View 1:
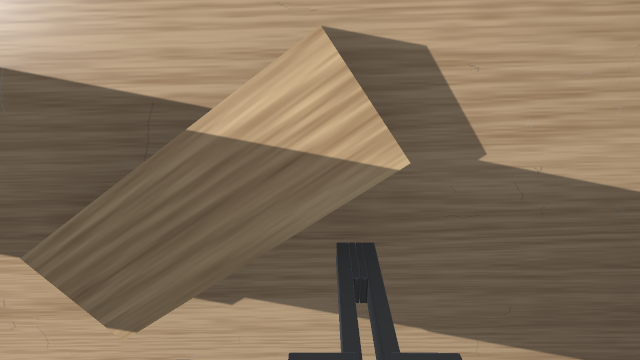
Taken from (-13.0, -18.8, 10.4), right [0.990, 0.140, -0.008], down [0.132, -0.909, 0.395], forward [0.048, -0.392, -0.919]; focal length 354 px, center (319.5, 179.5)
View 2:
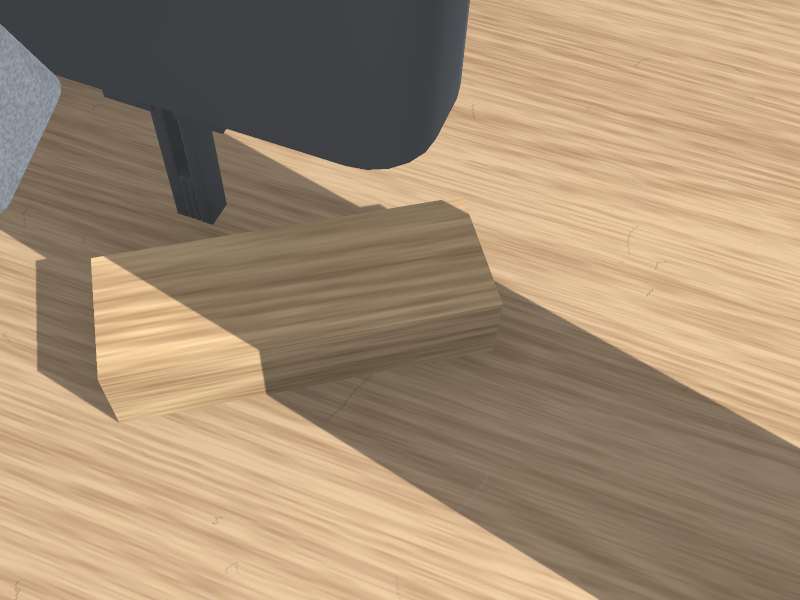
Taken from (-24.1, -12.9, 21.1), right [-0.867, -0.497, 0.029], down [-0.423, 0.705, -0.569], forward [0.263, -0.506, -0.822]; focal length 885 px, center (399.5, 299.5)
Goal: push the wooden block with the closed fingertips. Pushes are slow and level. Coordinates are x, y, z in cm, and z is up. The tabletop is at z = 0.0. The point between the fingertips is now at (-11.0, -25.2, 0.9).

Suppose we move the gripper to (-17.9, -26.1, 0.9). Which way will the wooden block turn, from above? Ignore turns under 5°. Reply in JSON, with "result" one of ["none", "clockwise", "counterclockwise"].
{"result": "clockwise"}

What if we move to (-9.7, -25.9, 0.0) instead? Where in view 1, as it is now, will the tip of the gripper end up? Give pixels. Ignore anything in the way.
(387, 260)

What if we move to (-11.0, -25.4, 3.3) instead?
(360, 314)

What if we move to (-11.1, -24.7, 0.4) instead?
(353, 232)
